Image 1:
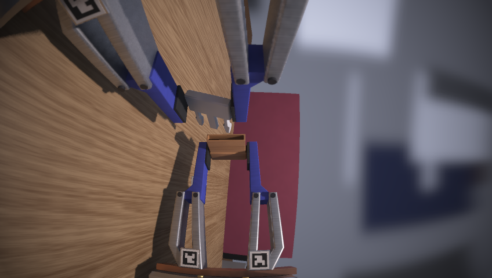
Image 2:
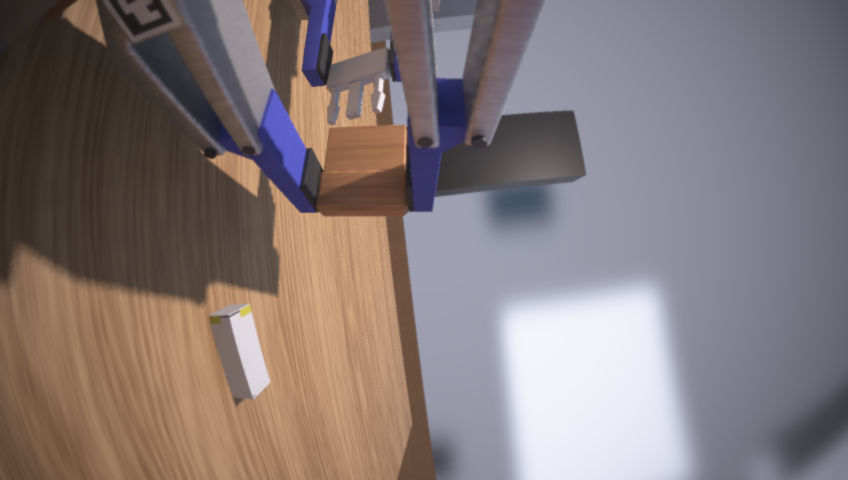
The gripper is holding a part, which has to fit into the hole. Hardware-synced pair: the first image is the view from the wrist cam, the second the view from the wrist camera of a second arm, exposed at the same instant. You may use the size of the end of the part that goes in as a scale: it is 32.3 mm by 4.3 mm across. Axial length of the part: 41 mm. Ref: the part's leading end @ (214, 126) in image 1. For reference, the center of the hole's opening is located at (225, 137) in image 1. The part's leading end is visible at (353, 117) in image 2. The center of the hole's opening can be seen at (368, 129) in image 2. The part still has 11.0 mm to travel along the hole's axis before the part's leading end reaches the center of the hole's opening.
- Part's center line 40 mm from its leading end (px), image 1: (207, 97)
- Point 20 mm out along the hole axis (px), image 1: (223, 125)
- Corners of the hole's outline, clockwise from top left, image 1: (208, 135), (243, 134), (243, 139), (207, 140)
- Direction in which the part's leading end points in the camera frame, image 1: [0.00, 0.49, 0.87]
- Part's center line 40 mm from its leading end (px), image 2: (360, 59)
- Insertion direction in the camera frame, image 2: [0.00, 0.96, -0.27]
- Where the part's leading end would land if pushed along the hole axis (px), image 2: (350, 135)
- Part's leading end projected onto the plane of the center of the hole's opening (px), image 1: (216, 133)
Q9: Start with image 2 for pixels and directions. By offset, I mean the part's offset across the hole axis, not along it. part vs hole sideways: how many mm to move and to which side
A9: 7.8 mm, right
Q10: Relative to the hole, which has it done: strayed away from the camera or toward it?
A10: away
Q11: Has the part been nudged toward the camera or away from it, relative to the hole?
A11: Away from it
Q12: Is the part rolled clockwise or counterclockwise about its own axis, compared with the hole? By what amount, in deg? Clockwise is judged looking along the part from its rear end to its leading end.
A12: Clockwise, 18°
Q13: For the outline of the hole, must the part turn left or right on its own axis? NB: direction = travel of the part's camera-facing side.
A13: Right
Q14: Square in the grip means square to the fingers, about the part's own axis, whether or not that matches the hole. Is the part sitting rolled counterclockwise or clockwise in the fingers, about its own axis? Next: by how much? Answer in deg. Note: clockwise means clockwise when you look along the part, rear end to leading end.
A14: Clockwise, 18°
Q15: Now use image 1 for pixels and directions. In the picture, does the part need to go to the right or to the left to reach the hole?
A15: It needs to go to the right.
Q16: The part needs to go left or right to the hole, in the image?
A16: Right
